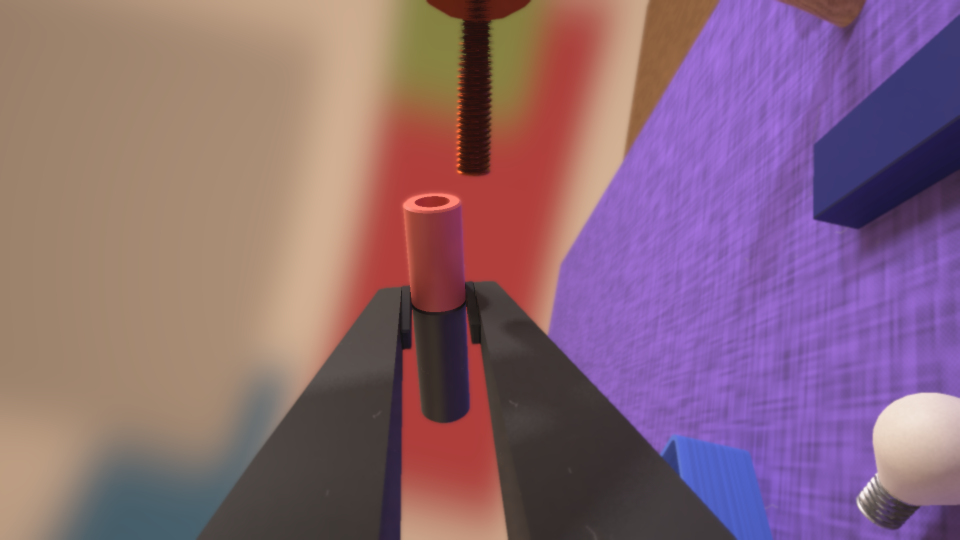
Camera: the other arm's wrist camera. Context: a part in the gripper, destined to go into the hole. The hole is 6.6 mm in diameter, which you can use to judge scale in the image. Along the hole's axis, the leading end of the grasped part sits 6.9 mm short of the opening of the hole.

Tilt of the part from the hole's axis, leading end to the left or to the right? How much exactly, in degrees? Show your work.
Leading end at (473, 172)
20 mm back along its center line: (475, 45)
If it were straight, that would be at (469, 46)
The difference has a component of 6.8 px to the right
At about 6.44 px/mm, that's 6.8 / 6.44 = 1.1 mm
Its rear end leans asin(1.1 / 20) = 3° that way, so its leading end points to the left
Final answer: 3° left

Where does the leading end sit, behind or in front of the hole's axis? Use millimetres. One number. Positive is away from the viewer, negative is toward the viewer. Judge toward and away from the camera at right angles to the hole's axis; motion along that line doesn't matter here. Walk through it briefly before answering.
Leading end at (473, 172), hole at (432, 201)
Gap along the axis ≈ 6.9 mm
Pushed straight in, it lands at (474, 211)
Its miss has a component of 11.7 px toward the viewer
Scale that way ≈ 1.78 px/mm
Offset = 11.7 / 1.78 = 6.6 mm
Final answer: -6.6

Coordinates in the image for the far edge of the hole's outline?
(432, 196)

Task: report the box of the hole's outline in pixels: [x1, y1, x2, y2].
[414, 196, 449, 207]

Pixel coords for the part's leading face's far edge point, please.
(472, 168)

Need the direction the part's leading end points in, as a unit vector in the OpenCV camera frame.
[-0.02, 0.92, 0.40]

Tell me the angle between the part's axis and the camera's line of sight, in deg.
76

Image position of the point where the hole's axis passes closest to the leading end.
(429, 164)
